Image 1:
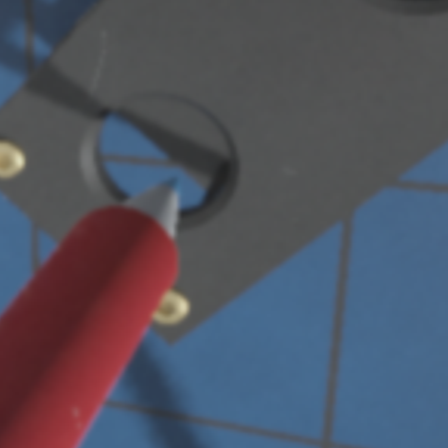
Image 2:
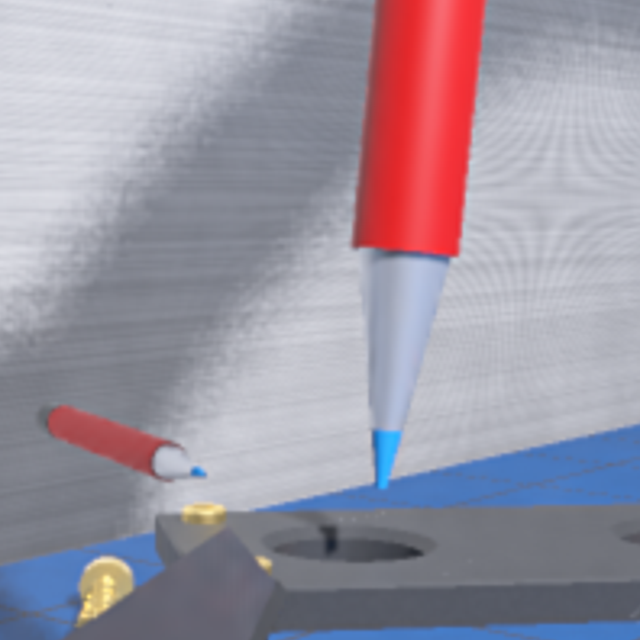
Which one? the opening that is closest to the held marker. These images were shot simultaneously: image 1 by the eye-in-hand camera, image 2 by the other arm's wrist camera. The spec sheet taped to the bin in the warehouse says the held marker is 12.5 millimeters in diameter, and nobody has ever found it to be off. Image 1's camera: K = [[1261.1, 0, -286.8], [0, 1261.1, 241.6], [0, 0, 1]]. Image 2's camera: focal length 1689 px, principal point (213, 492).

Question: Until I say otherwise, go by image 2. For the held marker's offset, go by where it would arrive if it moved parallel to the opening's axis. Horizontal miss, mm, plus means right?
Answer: 4 mm

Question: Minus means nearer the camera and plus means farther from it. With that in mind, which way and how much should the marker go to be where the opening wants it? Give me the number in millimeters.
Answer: +1 mm

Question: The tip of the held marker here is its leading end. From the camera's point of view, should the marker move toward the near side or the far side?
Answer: Toward the far side.

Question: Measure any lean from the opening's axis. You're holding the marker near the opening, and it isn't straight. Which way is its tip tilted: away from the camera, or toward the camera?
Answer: toward

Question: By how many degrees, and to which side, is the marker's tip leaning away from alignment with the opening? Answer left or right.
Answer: 4 degrees, left

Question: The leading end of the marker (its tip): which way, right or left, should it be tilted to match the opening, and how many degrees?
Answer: Right, 4°

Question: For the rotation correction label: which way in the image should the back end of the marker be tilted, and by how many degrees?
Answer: Left, 4°
